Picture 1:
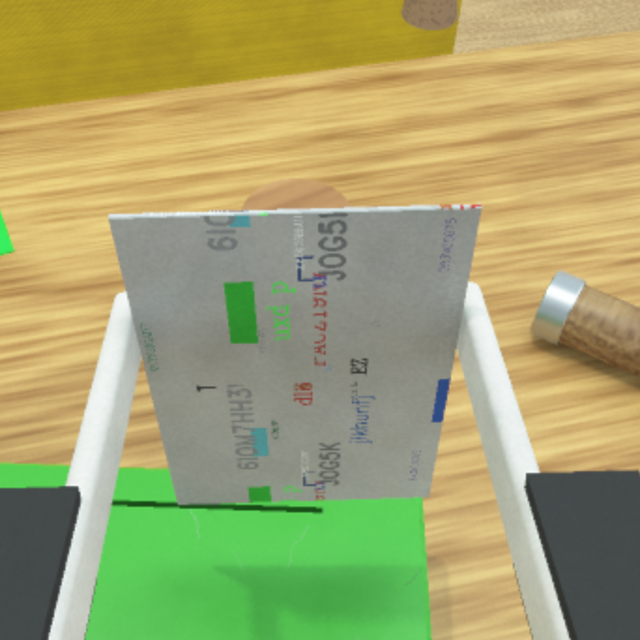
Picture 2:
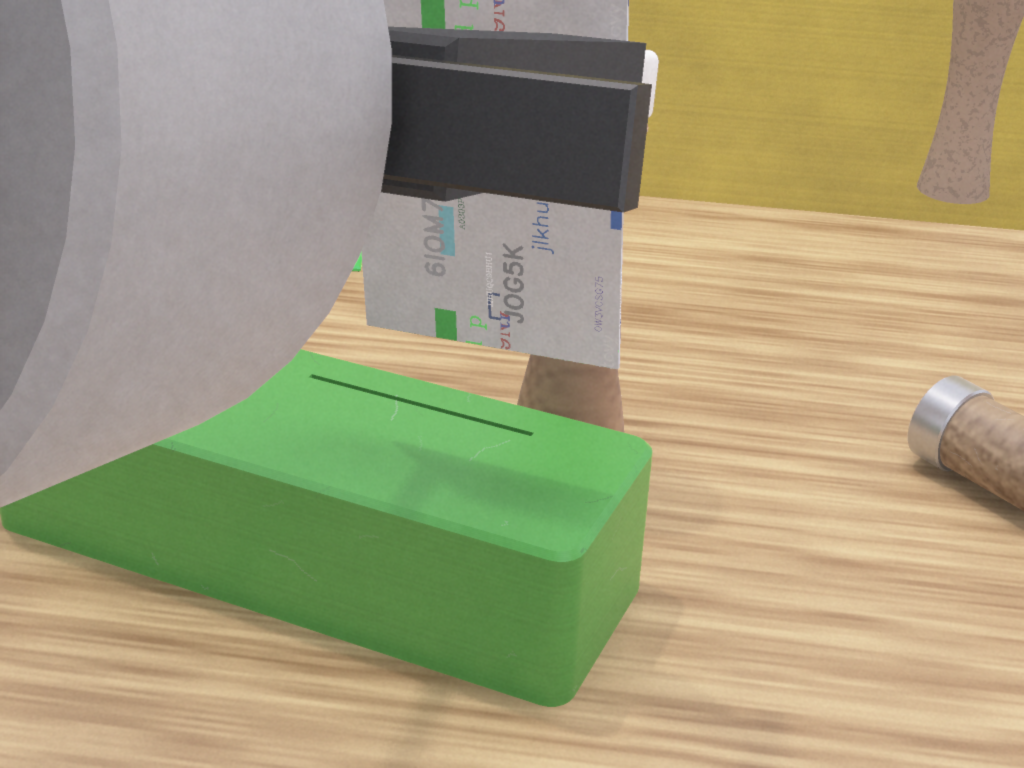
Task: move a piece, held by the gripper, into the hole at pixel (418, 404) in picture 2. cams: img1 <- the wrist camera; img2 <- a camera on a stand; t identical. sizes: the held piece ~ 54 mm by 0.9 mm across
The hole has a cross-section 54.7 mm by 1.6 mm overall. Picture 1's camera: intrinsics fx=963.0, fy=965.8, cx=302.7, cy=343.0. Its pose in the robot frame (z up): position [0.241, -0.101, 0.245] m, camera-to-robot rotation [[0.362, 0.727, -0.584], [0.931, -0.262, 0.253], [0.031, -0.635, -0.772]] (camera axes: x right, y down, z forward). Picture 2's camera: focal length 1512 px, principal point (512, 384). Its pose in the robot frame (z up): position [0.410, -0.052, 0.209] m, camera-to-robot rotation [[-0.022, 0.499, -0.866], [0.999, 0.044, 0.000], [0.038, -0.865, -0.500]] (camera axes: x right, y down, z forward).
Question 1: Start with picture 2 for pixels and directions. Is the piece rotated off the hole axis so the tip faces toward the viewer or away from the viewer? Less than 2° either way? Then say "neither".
neither
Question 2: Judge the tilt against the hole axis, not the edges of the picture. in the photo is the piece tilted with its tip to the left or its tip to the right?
right
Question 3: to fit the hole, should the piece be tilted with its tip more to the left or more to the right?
left
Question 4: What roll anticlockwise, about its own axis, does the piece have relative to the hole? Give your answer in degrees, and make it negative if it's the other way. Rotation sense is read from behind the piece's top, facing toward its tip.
3
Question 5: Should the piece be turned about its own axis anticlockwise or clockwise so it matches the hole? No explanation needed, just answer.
clockwise
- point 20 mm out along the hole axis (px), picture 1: (207, 461)
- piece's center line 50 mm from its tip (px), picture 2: (483, 107)
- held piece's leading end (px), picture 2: (489, 346)
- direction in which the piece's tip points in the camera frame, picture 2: [0.01, 0.86, 0.51]
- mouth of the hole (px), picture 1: (210, 506)
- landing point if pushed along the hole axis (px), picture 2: (485, 456)
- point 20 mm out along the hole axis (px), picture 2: (419, 323)
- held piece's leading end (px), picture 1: (303, 499)
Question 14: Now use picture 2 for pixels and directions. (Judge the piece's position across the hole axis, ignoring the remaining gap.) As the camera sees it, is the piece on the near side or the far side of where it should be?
the near side
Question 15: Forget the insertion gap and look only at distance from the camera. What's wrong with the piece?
Too close to the camera.
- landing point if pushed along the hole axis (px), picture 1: (299, 556)
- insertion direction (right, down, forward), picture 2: [-0.04, 0.87, 0.50]
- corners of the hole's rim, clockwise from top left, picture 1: (102, 499), (319, 507), (319, 513), (101, 505)
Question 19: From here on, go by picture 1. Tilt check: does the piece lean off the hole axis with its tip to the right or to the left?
right
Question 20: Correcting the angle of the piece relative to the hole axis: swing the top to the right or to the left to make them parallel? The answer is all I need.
right
